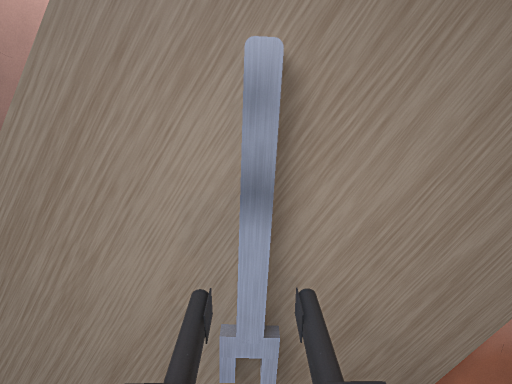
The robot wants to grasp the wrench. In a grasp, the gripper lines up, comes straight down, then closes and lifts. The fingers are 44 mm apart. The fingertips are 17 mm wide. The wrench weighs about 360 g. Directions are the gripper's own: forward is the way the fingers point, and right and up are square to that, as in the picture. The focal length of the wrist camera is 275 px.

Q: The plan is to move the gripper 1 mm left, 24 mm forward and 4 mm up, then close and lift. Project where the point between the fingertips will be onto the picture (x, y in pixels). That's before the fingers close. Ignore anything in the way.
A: [252, 267]

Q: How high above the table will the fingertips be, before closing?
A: 7 mm

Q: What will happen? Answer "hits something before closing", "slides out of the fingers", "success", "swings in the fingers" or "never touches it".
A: success

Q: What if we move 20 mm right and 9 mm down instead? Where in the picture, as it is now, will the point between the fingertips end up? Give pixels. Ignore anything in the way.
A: [290, 314]

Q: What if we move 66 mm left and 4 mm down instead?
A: [129, 307]

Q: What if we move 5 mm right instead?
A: [263, 300]

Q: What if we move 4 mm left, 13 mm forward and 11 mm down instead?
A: [247, 302]

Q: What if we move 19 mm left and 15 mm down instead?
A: [218, 323]

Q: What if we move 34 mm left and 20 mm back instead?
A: [179, 331]

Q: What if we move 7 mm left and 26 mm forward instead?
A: [241, 271]
